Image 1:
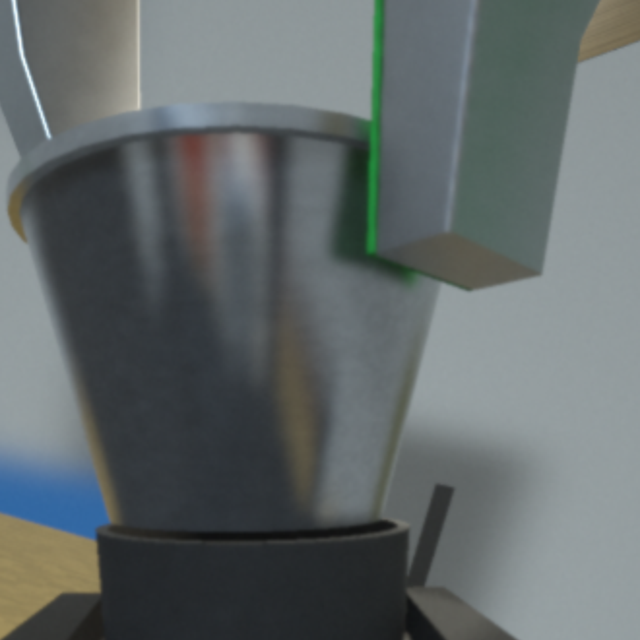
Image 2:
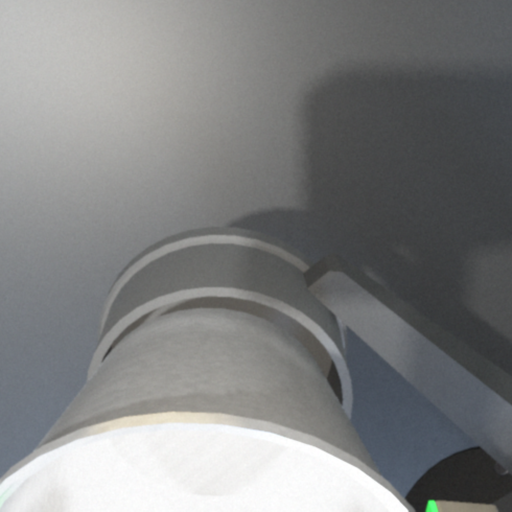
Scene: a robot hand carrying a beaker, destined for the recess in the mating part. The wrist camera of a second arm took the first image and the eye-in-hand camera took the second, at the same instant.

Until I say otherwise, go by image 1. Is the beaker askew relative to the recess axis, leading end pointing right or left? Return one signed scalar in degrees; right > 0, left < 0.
0
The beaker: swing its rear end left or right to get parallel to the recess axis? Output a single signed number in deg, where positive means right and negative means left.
0
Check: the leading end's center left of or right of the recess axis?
Left
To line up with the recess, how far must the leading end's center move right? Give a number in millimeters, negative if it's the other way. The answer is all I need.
1.1
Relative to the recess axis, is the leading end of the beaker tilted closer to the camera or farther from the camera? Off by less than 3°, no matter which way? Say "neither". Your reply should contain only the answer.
neither
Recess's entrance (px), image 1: (253, 524)
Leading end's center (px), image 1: (246, 516)
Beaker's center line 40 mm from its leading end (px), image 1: (242, 253)
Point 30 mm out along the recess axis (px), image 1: (250, 332)
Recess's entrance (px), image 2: (217, 403)
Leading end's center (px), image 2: (211, 409)
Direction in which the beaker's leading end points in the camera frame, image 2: [0.05, -0.43, 0.90]
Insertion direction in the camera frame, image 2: [0.05, -0.43, 0.90]
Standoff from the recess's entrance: 1.2 mm
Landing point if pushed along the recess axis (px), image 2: (211, 405)
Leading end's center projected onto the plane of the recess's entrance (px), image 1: (247, 523)
